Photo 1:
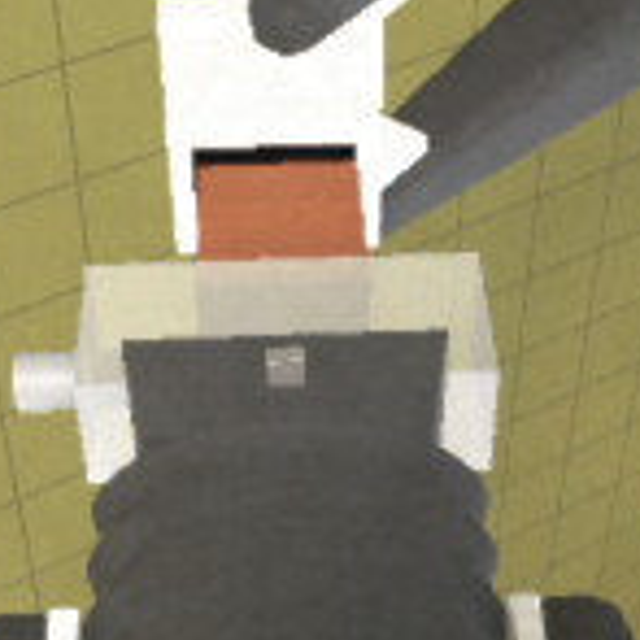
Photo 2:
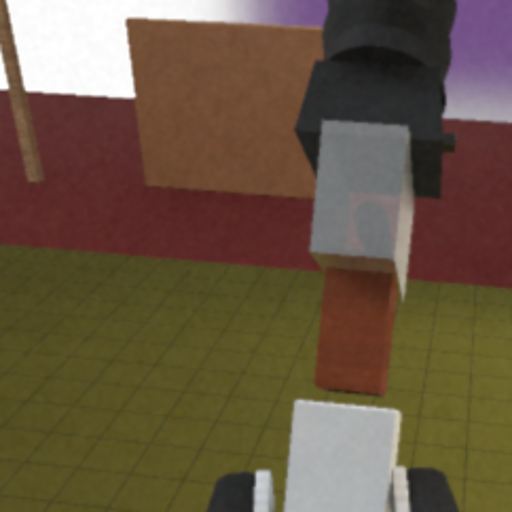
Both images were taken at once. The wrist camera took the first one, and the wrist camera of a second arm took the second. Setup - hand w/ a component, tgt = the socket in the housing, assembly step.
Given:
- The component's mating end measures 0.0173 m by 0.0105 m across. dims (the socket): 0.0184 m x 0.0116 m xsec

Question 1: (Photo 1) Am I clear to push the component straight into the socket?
Yes. It's lined up and straight, so guide it straight in.
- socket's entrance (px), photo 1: (275, 190)
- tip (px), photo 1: (280, 204)
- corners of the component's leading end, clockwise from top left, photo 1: (202, 166), (355, 161), (354, 240), (208, 245)
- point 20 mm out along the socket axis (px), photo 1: (279, 301)
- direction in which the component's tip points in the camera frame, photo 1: [-0.03, -0.74, 0.68]
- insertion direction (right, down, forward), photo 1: [-0.03, -0.74, 0.67]
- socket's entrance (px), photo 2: (352, 406)
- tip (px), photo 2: (351, 392)
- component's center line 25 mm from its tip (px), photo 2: (367, 242)
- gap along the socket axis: 2 mm
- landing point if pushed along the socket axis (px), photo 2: (350, 405)
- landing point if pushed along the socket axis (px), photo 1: (279, 192)
